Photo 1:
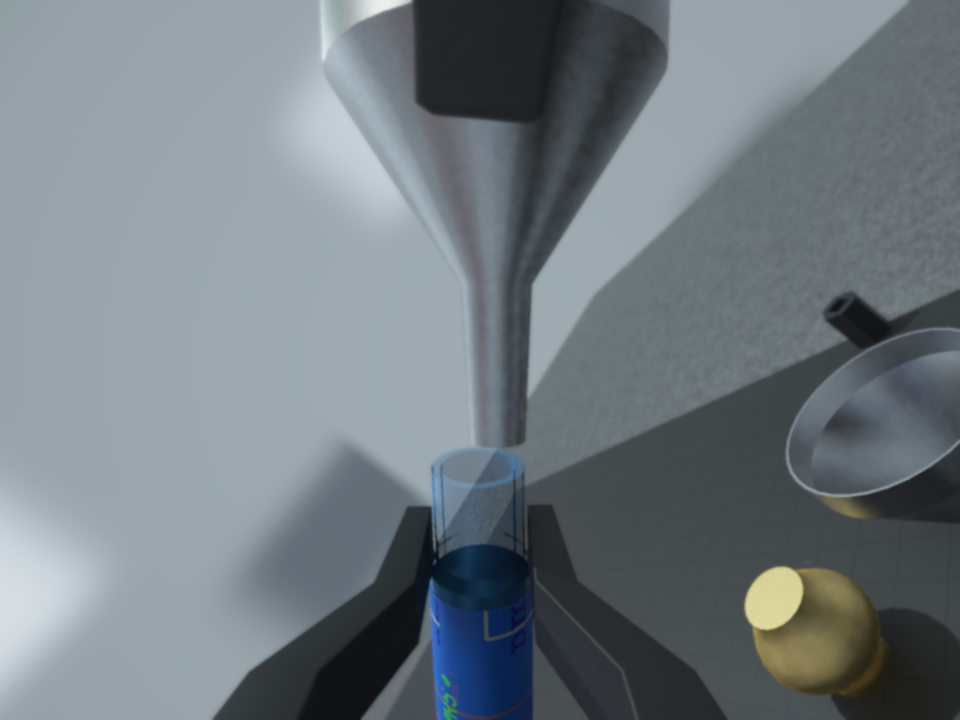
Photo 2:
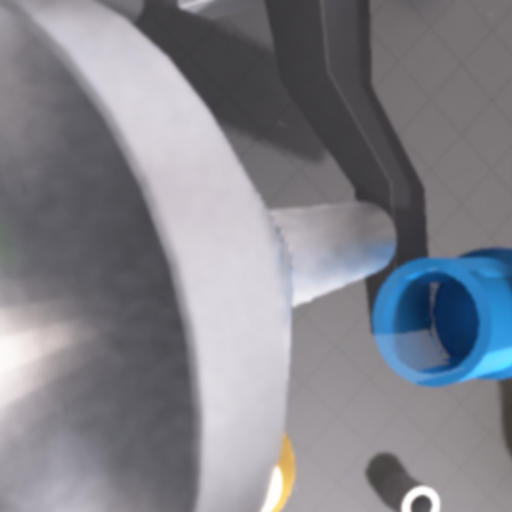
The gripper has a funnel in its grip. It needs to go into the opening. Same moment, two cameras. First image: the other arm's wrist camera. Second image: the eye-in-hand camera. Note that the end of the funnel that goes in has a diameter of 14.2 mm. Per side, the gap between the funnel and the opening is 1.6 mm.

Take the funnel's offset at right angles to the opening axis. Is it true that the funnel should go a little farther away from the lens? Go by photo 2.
No
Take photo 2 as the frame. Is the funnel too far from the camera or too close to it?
Too far from the camera, by 4.9 mm.
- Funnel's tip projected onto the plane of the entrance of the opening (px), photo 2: (399, 239)
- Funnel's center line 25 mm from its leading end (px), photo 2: (274, 260)
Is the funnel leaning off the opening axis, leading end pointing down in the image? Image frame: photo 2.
No
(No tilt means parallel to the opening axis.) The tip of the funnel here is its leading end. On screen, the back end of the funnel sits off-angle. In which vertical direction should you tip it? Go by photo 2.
Up
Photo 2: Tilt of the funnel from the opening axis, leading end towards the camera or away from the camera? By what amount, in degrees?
1° towards
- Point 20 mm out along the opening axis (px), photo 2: (373, 330)
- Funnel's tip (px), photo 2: (364, 238)
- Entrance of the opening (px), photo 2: (429, 322)
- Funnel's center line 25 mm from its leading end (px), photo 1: (496, 315)
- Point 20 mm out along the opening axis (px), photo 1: (475, 383)
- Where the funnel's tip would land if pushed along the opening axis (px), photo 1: (498, 496)
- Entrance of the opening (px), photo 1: (477, 465)
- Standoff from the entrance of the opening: 12.4 mm
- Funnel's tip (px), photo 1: (497, 440)
